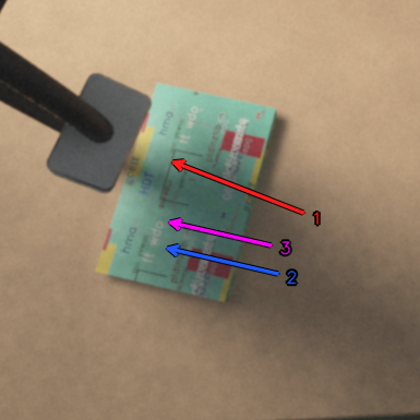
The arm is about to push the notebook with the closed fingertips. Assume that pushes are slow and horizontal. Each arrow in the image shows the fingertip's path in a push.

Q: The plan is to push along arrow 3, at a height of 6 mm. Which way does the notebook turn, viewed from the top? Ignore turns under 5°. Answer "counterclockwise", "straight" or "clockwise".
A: clockwise
